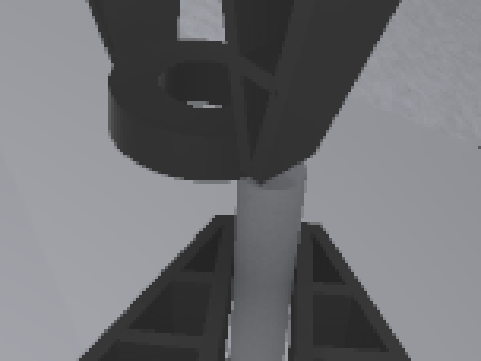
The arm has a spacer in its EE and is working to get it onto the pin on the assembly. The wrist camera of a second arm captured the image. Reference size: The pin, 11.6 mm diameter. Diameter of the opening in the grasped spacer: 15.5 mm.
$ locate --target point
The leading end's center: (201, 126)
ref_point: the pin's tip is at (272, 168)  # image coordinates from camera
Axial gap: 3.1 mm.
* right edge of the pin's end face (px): (307, 169)
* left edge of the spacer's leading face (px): (108, 116)
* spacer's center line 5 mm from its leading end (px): (204, 101)
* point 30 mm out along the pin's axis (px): (286, 5)
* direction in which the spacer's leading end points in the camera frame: [-0.13, 0.79, 0.60]
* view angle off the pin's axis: 52.2 degrees

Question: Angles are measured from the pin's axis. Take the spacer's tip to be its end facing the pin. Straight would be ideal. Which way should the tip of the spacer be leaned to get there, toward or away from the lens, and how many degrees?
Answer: Away from the lens, 2.4°

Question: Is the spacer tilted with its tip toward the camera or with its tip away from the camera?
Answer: It's tilted 2.4° with its tip toward the camera.

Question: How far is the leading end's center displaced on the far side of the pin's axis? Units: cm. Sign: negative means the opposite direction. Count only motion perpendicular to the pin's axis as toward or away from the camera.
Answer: 0.68

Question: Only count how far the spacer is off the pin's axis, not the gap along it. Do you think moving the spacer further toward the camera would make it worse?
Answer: No
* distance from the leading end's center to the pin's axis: 1.42 cm
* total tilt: 4.7 degrees
